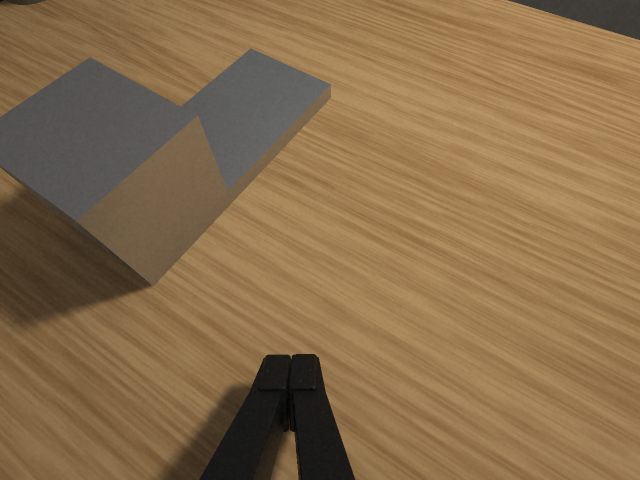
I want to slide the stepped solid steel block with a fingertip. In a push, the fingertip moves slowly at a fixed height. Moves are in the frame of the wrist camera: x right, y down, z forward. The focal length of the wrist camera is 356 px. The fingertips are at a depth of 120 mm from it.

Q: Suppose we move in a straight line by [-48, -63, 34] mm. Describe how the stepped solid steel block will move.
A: It slides along with almost no turn.
